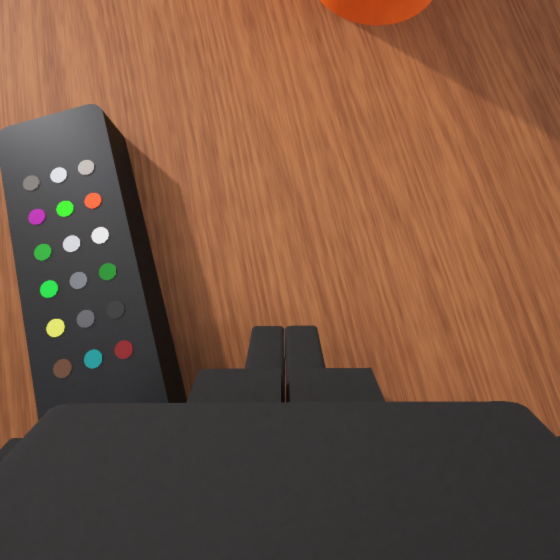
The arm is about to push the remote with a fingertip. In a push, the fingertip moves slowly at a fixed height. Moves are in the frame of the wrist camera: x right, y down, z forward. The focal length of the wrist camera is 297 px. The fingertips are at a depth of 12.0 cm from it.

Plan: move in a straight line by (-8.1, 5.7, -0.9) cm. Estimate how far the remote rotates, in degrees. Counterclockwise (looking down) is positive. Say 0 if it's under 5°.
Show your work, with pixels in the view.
The push goes from (284, 350) to (69, 509).
In the view, it goes mostly left.
The center of mass is at (99, 310). Projected to the push's height, it's at (94, 310).
The push's line passes below the center of mass.
Pushing left, below the center of mass, turns it clockwise.
Answer: -31

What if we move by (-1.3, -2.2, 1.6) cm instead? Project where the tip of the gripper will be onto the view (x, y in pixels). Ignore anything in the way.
(256, 295)

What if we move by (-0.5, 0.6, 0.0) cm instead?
(271, 365)
